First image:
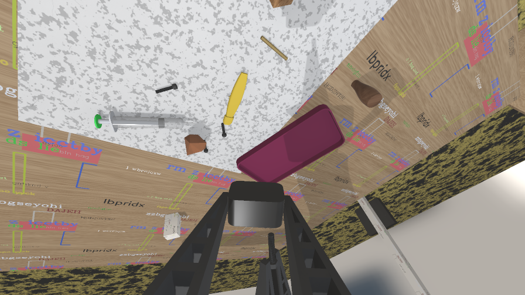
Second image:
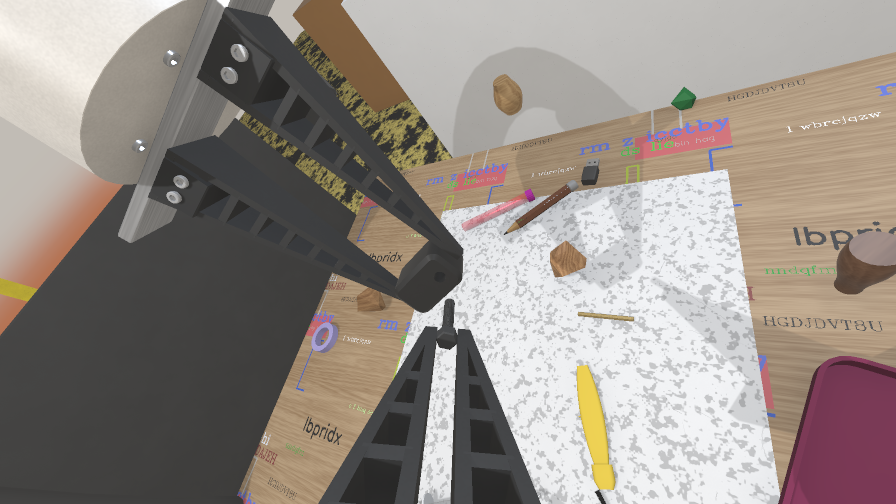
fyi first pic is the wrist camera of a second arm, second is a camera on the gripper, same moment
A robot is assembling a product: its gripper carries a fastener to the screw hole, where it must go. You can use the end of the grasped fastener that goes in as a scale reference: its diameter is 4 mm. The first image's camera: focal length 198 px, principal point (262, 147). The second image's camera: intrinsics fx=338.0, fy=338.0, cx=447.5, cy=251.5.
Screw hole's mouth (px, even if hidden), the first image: (268, 217)
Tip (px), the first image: (271, 234)
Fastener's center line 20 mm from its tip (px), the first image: (272, 260)
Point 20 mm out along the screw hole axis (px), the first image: (266, 244)
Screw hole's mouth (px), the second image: (439, 277)
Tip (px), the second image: (449, 302)
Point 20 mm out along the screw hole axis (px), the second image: (435, 306)
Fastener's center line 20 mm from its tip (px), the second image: (447, 333)
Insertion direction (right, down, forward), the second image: [0.06, -0.48, 0.87]
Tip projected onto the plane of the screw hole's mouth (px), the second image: (451, 278)
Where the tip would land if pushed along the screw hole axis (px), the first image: (273, 212)

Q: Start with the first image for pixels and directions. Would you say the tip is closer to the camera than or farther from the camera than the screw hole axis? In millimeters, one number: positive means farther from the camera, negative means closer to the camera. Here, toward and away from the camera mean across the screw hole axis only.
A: 4.6

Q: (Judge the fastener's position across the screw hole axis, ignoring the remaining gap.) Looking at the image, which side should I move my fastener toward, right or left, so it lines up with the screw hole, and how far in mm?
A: Left, 2.3 mm

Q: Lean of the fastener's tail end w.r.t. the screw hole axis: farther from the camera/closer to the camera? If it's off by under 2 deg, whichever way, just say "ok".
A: Closer

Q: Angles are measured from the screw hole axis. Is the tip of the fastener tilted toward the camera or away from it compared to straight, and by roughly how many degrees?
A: Away from the camera, 4°

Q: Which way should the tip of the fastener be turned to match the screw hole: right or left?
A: Right

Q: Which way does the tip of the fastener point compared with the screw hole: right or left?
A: Left

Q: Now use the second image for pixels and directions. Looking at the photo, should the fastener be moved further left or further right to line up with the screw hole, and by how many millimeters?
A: Further left, 5.1 mm

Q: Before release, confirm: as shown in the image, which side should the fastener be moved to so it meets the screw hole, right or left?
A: Left

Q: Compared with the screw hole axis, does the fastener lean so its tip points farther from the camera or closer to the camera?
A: Farther

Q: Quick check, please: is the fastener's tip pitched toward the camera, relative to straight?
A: No
